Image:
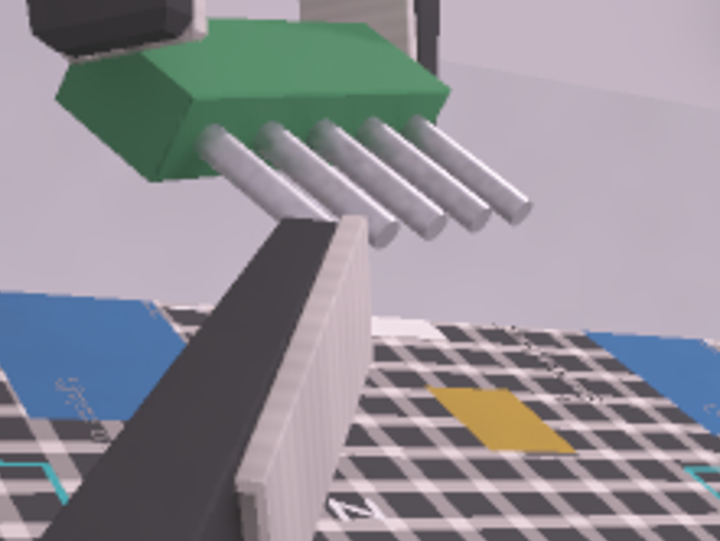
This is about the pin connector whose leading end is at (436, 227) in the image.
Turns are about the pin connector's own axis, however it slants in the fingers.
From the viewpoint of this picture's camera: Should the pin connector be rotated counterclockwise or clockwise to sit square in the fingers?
clockwise
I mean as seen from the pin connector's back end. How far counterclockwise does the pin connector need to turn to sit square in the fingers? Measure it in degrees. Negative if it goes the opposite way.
+15
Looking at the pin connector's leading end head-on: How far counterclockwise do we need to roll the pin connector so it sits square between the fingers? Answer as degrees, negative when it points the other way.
-15
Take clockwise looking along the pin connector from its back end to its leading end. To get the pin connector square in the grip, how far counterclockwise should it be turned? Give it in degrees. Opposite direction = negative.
+15
